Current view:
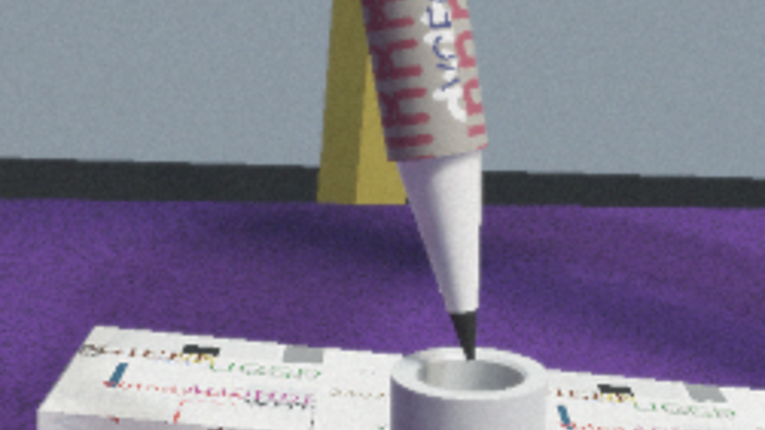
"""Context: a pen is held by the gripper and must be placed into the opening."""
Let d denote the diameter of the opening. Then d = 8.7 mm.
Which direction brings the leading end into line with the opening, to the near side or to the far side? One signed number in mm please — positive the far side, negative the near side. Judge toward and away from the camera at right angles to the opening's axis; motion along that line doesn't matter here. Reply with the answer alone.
-0.4
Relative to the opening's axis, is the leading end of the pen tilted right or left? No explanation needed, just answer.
right
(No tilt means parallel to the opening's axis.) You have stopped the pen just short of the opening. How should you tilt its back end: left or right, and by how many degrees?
Right, 11°
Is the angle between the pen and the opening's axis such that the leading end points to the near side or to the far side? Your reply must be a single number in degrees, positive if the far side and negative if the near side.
-6
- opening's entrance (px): (469, 372)
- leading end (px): (470, 359)
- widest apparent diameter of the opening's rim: 109 px
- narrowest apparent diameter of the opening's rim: 36 px
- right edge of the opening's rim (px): (524, 374)
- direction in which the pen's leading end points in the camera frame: [0.14, 0.95, 0.29]
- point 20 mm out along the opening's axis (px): (478, 117)
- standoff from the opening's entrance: 0.9 mm
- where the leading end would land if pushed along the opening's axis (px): (470, 370)
